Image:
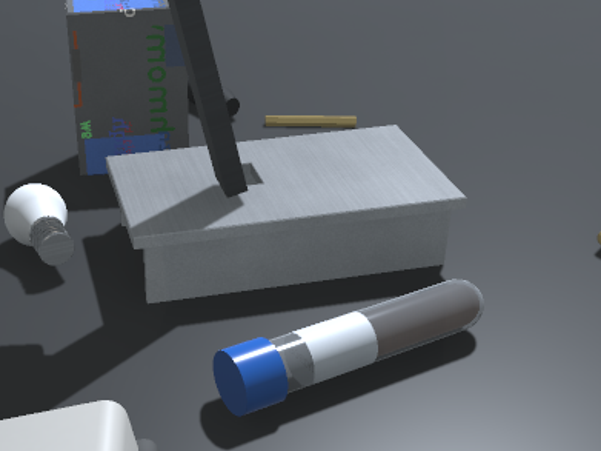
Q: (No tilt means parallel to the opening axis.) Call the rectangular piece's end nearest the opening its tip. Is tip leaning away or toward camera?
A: away
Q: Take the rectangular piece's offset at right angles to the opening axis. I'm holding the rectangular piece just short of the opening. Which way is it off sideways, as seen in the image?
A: Left.
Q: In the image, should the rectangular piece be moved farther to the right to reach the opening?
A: Yes
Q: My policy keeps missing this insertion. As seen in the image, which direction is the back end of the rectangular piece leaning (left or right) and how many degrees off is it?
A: Left, 13 degrees
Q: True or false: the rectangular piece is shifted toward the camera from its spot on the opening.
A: True
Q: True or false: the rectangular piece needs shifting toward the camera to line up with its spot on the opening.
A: False
